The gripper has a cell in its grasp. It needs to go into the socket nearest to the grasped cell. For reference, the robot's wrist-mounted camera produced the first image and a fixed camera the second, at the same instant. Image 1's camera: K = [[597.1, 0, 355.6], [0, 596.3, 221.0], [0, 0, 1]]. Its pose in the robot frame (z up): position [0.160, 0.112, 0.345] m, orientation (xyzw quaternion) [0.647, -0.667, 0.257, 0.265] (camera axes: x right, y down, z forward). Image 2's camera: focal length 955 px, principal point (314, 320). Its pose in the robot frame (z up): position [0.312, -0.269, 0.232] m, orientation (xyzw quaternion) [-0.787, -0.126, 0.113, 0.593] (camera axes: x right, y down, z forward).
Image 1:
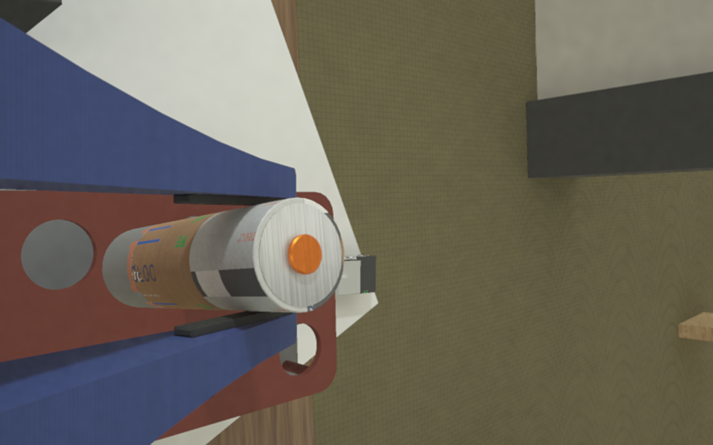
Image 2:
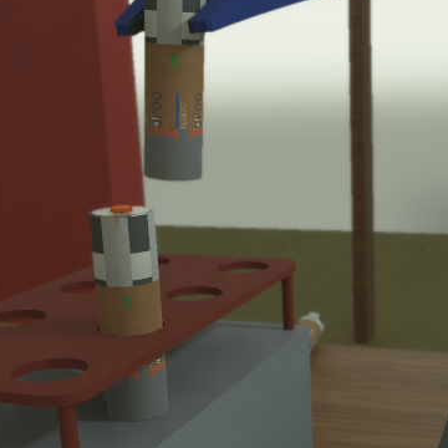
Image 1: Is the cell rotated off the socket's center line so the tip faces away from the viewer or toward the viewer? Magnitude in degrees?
Away, 1°

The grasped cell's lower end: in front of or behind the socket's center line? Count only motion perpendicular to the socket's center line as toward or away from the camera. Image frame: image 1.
Behind

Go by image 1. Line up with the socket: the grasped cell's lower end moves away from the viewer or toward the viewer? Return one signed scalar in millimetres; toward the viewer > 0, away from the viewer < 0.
6.7

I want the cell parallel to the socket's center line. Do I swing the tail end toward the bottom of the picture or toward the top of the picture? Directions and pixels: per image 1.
Down

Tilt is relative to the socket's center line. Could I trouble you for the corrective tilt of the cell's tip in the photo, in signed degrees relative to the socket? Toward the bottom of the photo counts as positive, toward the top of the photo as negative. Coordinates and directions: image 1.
-5°

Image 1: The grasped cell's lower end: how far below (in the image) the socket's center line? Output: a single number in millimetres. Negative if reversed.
0.6

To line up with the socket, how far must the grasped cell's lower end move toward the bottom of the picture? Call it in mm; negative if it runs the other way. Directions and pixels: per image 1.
-0.6
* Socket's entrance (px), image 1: (60, 254)
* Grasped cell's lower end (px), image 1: (141, 267)
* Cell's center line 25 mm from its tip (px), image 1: (185, 264)
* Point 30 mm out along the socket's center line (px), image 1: (95, 259)
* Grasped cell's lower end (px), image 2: (173, 176)
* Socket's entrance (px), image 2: (193, 293)
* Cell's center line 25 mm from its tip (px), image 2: (173, 107)
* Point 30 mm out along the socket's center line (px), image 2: (188, 215)
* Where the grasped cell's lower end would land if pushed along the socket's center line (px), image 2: (181, 297)
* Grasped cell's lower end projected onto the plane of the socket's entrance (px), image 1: (81, 259)

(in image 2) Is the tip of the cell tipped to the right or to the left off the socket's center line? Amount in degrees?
Left, 5°

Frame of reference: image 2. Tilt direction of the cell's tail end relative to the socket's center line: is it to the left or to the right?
Right
